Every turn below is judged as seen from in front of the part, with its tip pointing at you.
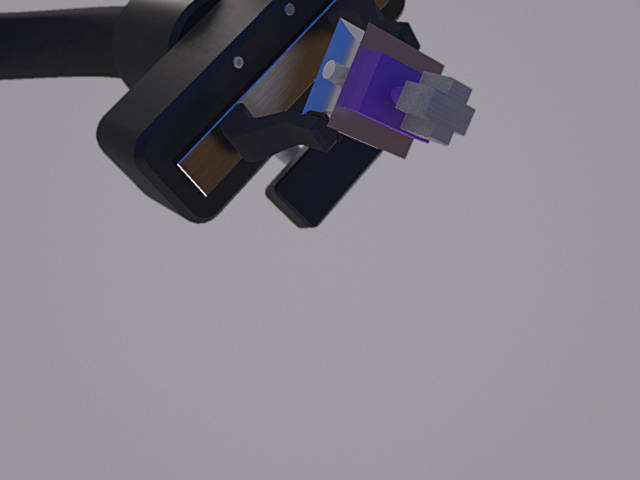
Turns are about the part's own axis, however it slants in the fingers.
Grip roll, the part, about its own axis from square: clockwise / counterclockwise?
counterclockwise
